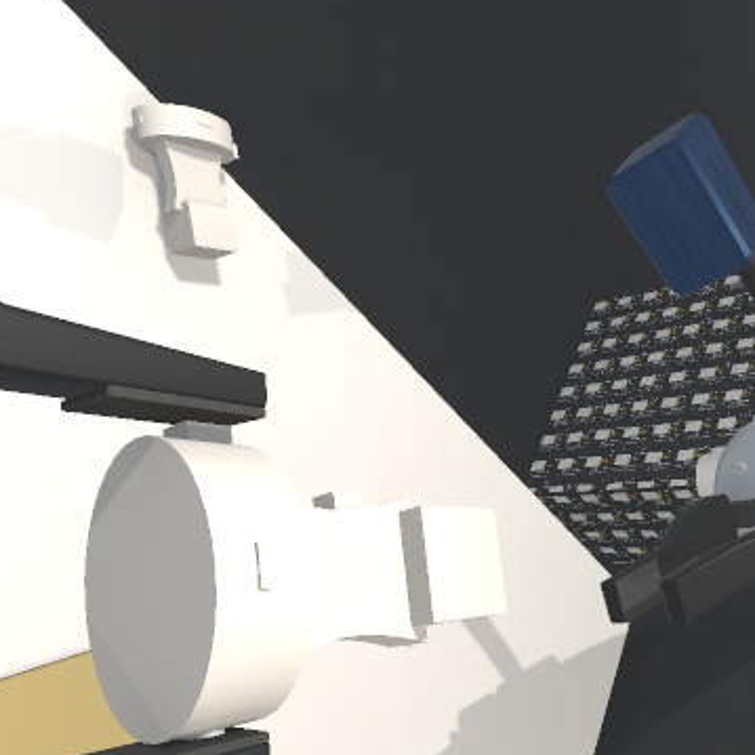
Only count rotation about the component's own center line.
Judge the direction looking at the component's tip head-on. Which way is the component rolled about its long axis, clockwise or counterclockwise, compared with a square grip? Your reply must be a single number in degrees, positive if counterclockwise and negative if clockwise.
-7
